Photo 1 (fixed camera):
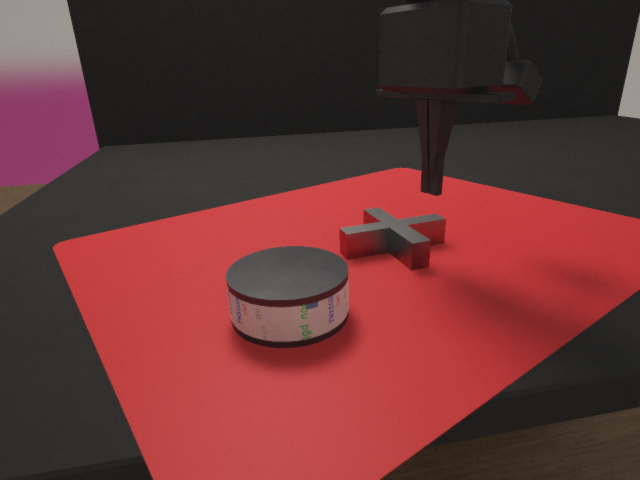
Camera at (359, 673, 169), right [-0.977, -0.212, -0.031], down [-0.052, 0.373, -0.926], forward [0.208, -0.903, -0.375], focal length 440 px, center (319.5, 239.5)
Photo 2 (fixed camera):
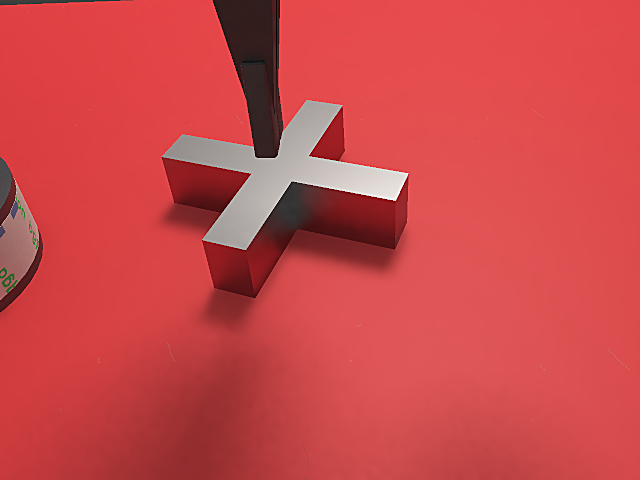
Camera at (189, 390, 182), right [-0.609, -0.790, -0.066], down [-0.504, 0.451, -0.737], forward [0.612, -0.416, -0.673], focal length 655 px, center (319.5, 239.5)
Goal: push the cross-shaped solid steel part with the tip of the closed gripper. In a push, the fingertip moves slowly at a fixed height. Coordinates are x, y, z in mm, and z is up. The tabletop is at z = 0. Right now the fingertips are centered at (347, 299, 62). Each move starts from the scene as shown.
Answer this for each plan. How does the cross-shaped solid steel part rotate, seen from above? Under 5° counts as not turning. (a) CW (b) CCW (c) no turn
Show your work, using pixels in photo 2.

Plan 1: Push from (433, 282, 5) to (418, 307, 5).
Center of mass: (283, 189)
Path: (212, 152) to (180, 189)
Looking along the push, its line passes 49 mm right of the center of mass.
Pushing on the right turns it counterclockwise.
Answer: b

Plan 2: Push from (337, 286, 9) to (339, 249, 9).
Center of mass: (283, 189)
Path: (329, 254) to (397, 210)
Looking along the push, its line passes 41 mm right of the center of mass.
Pushing on the right turns it counterclockwise.
Answer: b

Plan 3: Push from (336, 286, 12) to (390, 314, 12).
Center of mass: (283, 189)
Path: (328, 251) to (194, 215)
Looking along the push, its line passes 27 mm left of the center of mass.
Pushing on the left turns it clockwise.
Answer: a

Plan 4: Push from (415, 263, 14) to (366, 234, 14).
Center of mass: (283, 189)
Path: (261, 136) to (380, 156)
Looking along the push, its line passes 31 mm left of the center of mass.
Pushing on the left turns it clockwise.
Answer: a

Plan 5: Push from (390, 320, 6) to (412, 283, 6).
Center of mass: (283, 189)
Path: (183, 232) to (232, 172)
Looking along the push, its line passes 32 mm left of the center of mass.
Pushing on the left turns it clockwise.
Answer: a
